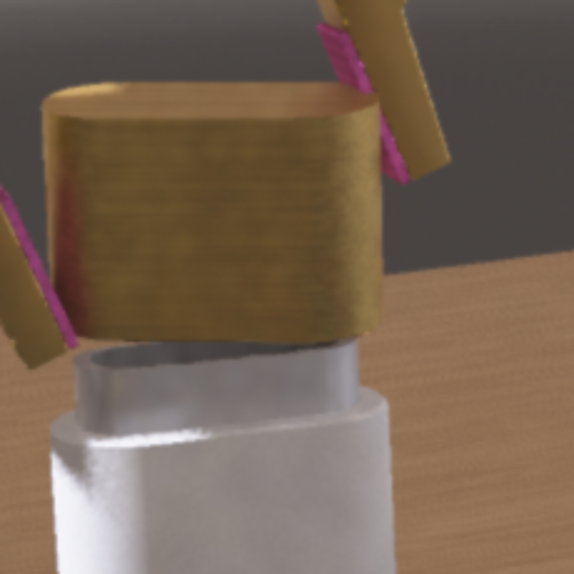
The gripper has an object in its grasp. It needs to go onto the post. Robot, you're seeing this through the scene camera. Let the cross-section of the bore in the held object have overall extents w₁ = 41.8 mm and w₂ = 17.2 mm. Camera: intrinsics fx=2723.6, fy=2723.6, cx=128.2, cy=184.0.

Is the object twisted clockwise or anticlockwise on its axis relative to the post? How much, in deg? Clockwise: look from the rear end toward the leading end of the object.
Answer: 21° clockwise

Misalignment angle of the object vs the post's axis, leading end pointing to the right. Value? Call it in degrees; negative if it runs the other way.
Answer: -1

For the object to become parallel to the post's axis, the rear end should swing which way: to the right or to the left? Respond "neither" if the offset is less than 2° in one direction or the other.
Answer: neither

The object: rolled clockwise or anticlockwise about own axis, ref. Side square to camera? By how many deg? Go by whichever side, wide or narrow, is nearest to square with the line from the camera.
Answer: 7° clockwise

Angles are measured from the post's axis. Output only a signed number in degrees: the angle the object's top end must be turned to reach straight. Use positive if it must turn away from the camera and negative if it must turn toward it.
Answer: 5

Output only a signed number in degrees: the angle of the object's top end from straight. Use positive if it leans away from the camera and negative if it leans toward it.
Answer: -5

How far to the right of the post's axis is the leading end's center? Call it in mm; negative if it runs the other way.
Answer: 0.4

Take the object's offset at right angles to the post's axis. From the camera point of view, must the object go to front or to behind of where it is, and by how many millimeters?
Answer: To front, 4.2 mm

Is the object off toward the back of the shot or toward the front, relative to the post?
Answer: Toward the back

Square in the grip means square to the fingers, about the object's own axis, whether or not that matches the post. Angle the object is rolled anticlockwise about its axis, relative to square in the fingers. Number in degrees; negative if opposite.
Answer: -22
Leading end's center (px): (217, 318)
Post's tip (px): (215, 348)
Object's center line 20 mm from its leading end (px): (212, 181)
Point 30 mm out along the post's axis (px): (203, 136)
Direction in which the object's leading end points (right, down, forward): [0.04, 0.97, 0.25]
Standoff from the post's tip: 3.3 mm
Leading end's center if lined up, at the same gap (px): (214, 325)
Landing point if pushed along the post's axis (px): (218, 341)
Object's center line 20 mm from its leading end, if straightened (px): (209, 178)
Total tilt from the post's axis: 5°
